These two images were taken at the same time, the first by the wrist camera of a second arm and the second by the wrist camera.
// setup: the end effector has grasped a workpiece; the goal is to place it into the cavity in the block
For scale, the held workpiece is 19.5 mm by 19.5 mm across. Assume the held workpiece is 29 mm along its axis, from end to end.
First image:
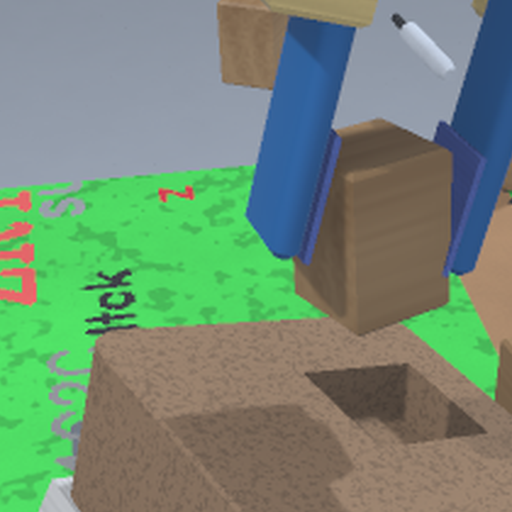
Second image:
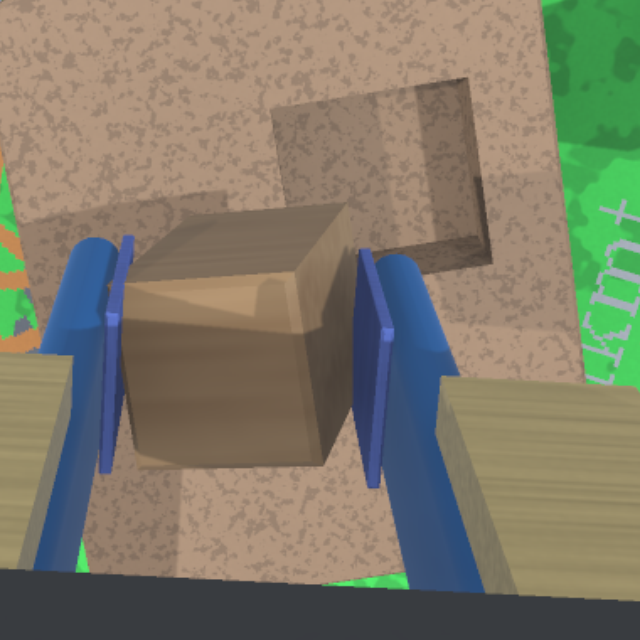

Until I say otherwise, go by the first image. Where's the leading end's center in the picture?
[371, 302]
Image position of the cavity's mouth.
[395, 402]
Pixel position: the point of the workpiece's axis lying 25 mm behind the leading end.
[368, 165]
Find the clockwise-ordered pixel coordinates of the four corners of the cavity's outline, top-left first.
[302, 372], [408, 363], [488, 432], [381, 448]
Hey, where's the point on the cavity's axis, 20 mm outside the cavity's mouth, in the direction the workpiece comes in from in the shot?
[425, 311]
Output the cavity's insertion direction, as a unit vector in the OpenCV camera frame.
[-0.26, 0.80, 0.55]
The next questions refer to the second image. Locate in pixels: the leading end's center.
[281, 286]
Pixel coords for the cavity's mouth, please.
[383, 187]
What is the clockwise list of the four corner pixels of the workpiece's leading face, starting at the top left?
[199, 220], [342, 208], [364, 354], [222, 361]
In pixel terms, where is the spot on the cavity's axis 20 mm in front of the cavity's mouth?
[402, 239]
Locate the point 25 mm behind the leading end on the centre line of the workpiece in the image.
[221, 364]
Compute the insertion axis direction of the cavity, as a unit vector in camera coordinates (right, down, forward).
[-0.01, -0.20, 0.98]
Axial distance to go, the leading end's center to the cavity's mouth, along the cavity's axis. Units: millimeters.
24 mm
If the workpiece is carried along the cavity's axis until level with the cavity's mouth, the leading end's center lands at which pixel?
[274, 219]
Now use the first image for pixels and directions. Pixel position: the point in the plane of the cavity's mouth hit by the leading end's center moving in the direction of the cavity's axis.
[338, 415]
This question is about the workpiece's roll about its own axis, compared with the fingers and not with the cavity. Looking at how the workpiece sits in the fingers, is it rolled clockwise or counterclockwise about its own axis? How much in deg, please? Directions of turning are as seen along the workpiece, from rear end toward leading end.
Counterclockwise, 13°
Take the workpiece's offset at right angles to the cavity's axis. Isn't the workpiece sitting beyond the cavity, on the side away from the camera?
No
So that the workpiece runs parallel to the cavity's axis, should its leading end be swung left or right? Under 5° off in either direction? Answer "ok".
Left
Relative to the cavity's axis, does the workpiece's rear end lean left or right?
Left
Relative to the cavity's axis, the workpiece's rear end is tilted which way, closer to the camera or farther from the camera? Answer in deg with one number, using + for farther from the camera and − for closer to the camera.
-6
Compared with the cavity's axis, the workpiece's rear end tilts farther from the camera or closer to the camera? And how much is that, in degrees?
Closer, 6°
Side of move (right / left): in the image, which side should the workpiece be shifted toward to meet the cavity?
Right
